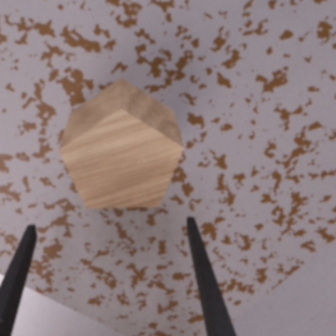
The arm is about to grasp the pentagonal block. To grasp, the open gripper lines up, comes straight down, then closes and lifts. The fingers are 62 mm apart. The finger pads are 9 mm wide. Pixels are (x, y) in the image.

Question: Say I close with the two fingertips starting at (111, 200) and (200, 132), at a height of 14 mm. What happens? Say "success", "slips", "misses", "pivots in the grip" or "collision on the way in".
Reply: slips
